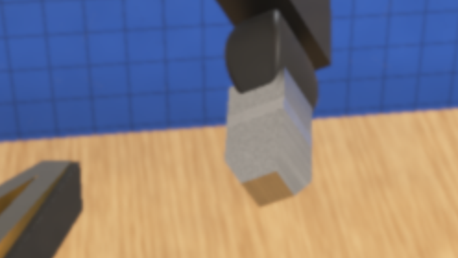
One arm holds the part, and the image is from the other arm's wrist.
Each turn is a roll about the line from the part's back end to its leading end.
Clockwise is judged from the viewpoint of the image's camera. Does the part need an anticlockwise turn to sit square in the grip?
no

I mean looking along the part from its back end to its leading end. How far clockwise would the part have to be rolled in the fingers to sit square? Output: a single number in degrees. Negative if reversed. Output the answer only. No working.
-26

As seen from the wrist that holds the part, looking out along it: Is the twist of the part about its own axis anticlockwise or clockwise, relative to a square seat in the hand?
clockwise
